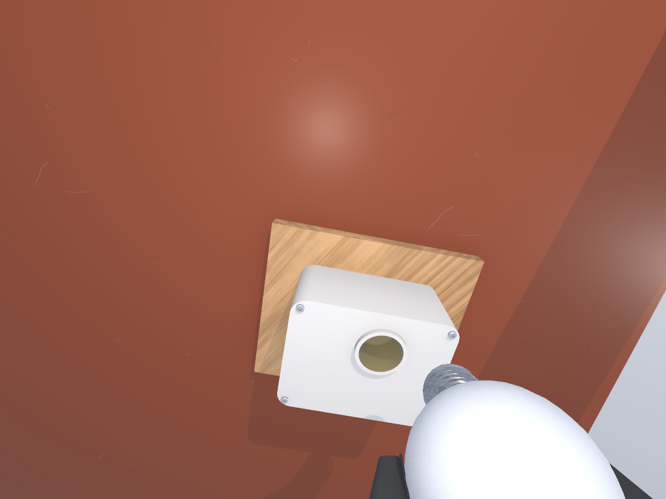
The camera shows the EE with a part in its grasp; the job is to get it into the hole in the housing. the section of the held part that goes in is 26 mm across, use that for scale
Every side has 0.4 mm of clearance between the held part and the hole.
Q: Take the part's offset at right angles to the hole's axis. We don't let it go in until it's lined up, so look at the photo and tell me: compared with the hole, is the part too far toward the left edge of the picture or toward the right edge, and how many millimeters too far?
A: Toward the right edge, 29.3 mm

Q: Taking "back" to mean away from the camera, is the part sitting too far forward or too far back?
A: too far forward

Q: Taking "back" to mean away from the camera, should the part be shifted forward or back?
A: back

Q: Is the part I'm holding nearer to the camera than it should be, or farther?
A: It's nearer than it should be.

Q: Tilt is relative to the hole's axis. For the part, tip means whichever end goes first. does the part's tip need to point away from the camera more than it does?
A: no

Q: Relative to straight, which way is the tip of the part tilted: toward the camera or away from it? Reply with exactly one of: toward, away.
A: away

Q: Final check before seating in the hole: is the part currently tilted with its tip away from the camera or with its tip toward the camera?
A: It is tilted with its tip 22° away from the camera.
